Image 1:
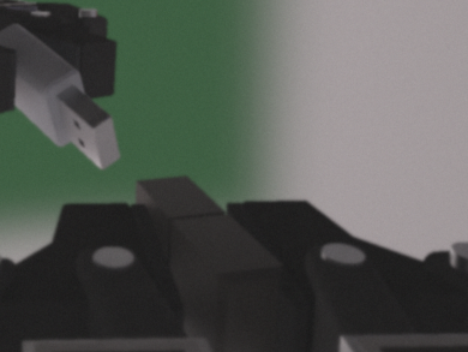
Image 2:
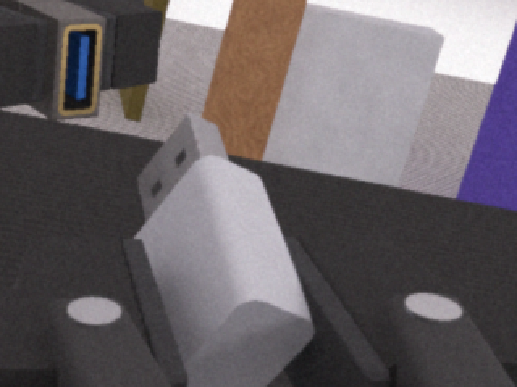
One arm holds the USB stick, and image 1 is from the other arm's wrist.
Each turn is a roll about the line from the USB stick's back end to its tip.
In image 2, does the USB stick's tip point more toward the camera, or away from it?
away

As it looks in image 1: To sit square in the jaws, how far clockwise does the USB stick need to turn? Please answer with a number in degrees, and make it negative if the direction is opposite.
29
